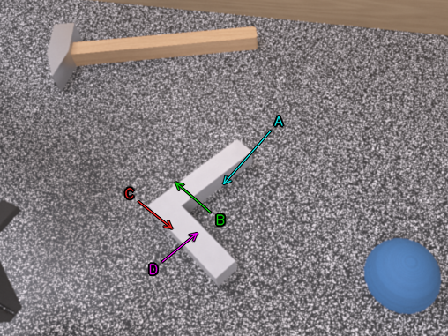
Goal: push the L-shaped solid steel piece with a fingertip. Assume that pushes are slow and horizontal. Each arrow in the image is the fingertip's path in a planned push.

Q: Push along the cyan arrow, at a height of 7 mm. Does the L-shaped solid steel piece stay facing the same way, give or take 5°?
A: Yes.
